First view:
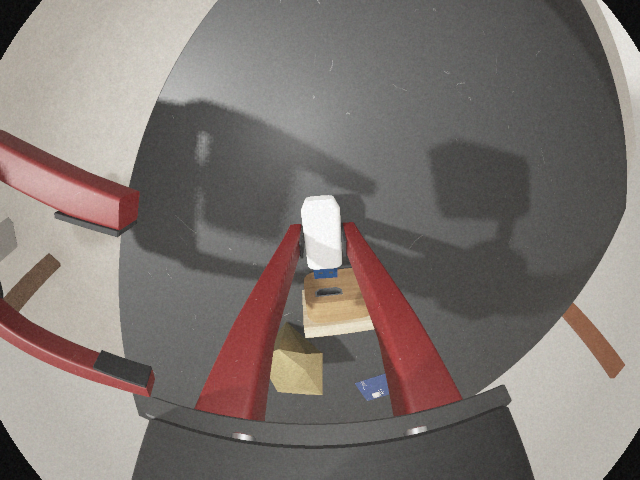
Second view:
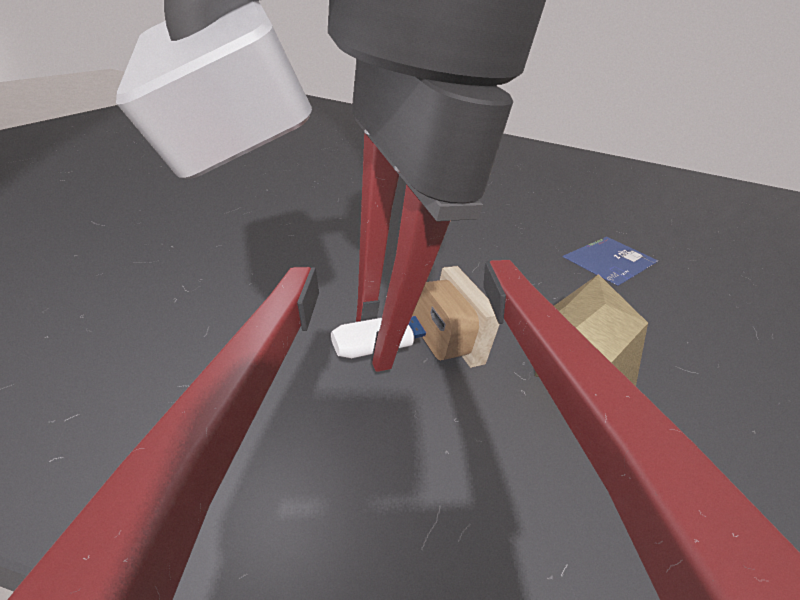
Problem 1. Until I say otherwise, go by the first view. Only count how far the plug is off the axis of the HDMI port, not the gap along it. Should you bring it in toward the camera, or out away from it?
In toward the camera

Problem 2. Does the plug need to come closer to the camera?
Yes.

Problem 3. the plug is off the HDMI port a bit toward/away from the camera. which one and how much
away, 2.1 mm

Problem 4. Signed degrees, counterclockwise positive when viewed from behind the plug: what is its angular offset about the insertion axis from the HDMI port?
-5

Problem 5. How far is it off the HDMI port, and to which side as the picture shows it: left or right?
1.1 mm to the left

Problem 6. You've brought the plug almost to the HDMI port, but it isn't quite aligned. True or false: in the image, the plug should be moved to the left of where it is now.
False

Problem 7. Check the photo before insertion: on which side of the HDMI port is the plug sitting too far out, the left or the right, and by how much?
The left, 1.1 mm
